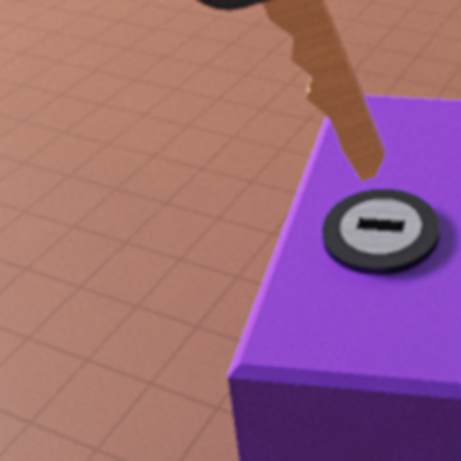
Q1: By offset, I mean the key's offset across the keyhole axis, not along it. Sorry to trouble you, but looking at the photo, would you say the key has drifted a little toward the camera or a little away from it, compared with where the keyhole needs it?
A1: toward
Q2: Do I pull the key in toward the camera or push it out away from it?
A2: Push it out away from the camera, 11.8 mm.
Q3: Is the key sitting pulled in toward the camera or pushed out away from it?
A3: Pulled in toward the camera, 11.8 mm.
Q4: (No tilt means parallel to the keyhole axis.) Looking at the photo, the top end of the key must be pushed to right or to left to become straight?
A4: right
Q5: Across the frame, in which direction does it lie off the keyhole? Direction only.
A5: left
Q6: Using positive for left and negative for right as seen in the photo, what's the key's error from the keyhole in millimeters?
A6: +1.6 mm
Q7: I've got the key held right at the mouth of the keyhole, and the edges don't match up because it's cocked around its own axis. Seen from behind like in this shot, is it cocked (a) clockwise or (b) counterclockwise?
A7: b
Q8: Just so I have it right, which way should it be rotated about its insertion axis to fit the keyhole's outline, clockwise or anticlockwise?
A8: Clockwise
